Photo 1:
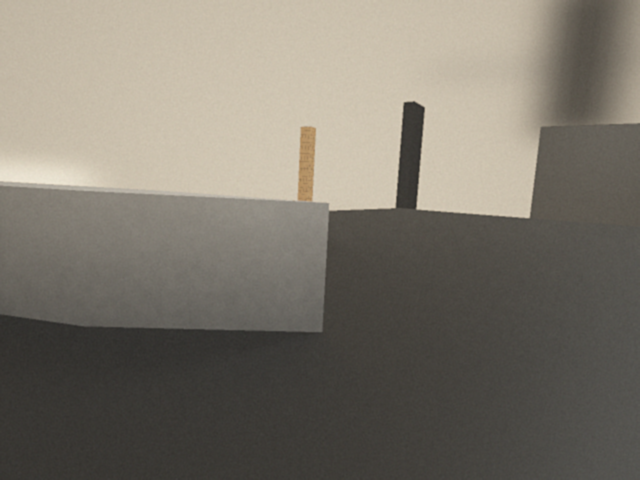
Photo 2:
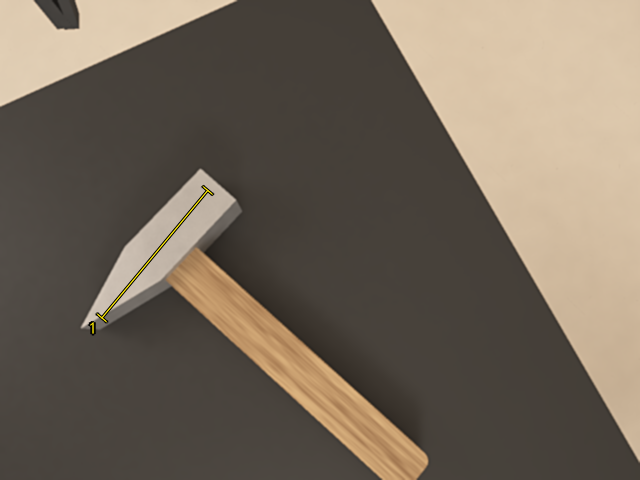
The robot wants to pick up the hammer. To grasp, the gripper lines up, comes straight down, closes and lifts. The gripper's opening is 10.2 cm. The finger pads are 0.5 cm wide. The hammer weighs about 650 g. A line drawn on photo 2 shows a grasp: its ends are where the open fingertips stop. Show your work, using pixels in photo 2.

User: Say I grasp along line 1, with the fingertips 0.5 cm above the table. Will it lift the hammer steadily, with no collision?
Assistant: Open fingertips: (101, 317) and (207, 190)
Way in: a finger hits the hammer at (88, 319).
Answer: No
